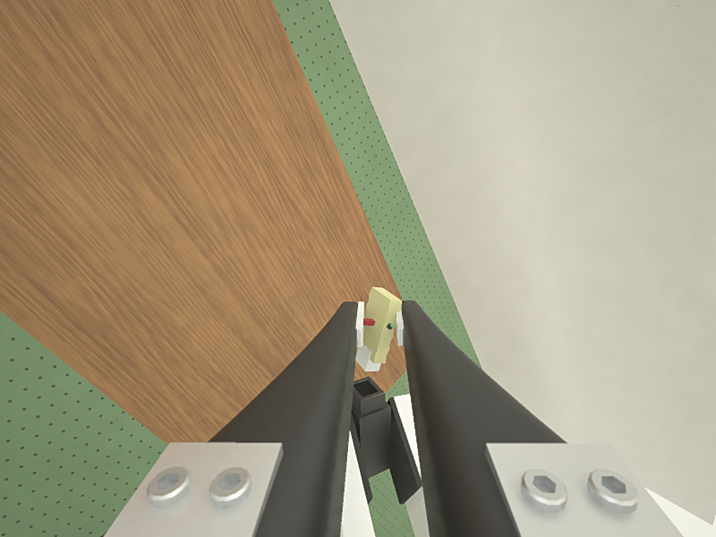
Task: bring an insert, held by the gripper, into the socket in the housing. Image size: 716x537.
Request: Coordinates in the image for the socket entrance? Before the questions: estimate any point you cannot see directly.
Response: [365, 387]

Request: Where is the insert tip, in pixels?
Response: [366, 365]

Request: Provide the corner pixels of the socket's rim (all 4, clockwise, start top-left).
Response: [352, 384], [367, 379], [378, 391], [362, 396]

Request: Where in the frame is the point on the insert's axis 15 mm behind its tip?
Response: [377, 328]

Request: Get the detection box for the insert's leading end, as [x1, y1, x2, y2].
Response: [355, 360, 378, 371]

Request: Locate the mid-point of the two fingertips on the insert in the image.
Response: [379, 309]

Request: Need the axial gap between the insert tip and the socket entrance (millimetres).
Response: 10.6

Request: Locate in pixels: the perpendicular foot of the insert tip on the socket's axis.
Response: [364, 363]

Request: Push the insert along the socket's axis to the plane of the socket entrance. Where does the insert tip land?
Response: [367, 390]

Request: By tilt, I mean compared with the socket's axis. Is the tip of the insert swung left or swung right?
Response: It's swung left.

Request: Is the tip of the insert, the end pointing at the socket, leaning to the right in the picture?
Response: No

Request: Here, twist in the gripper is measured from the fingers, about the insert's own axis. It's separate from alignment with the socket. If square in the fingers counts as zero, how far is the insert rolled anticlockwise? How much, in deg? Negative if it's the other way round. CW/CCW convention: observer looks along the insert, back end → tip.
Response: 30

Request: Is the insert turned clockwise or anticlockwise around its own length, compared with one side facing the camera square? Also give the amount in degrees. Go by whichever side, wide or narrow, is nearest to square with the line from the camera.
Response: 35° anticlockwise

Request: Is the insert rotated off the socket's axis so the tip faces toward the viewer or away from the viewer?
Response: Toward

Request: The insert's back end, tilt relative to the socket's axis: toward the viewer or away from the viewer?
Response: Away
